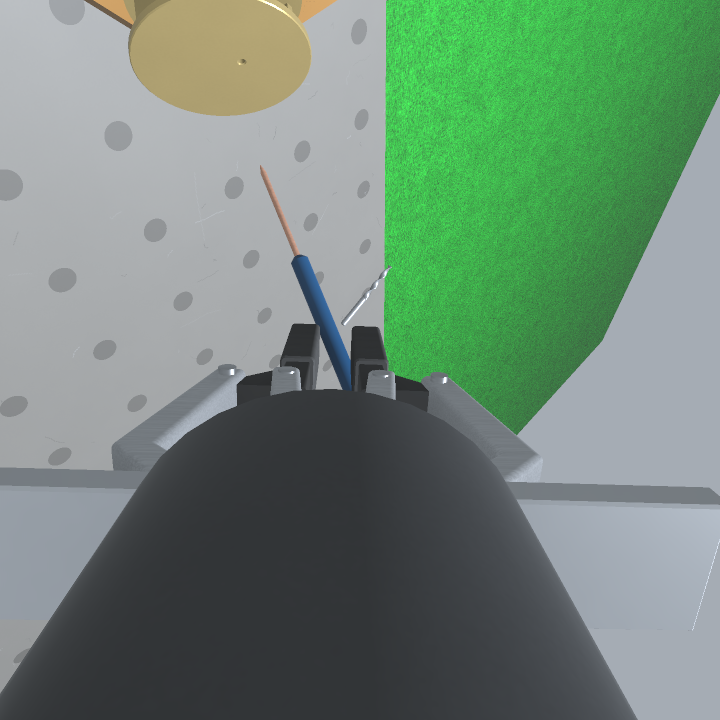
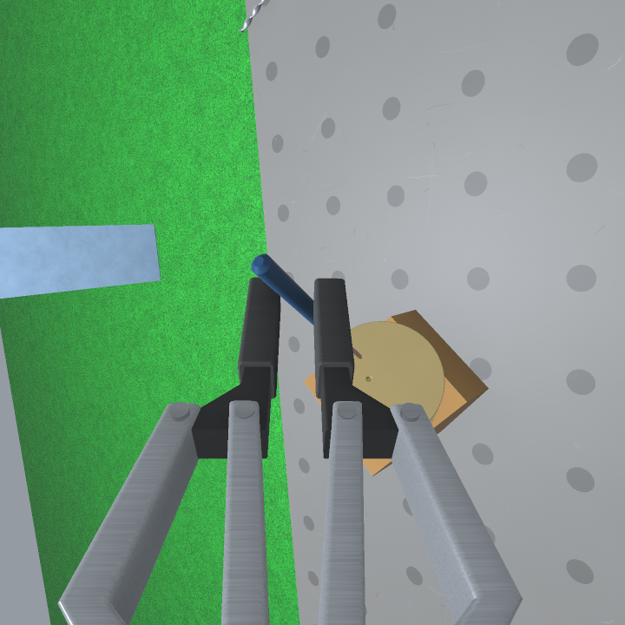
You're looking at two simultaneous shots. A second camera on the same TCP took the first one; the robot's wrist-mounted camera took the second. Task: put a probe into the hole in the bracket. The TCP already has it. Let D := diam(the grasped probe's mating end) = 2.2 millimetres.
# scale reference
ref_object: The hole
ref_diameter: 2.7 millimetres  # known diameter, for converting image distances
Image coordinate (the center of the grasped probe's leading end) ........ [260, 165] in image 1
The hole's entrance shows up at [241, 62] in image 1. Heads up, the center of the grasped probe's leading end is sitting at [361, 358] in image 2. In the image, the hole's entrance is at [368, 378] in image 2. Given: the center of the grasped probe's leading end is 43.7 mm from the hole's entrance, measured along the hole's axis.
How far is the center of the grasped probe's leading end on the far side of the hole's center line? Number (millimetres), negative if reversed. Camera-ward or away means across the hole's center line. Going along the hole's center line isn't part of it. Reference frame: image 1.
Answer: -2.3

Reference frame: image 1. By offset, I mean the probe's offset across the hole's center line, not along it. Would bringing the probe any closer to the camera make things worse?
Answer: Yes

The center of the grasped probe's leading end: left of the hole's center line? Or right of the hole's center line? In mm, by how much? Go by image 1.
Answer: 1.4 mm right

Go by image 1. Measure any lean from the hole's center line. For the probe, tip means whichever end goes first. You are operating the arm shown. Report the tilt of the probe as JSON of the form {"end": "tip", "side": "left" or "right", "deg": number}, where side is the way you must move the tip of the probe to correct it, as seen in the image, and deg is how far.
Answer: {"end": "tip", "side": "right", "deg": 13}

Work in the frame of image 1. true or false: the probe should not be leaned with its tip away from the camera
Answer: true

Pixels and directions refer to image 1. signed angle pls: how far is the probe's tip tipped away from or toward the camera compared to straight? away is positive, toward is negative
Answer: +2°

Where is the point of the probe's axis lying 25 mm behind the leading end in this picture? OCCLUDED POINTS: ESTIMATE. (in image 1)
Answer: [284, 225]

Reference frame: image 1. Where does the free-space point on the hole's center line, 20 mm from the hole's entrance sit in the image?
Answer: [248, 110]

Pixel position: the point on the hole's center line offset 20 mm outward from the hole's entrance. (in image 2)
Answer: [367, 368]

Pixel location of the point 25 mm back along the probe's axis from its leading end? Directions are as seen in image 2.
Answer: [344, 342]

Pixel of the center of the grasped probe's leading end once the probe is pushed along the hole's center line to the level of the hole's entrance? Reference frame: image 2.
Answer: [366, 382]

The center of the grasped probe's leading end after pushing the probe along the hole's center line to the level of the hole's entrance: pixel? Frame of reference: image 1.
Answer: [244, 57]

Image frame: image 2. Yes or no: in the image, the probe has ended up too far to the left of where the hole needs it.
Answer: Yes
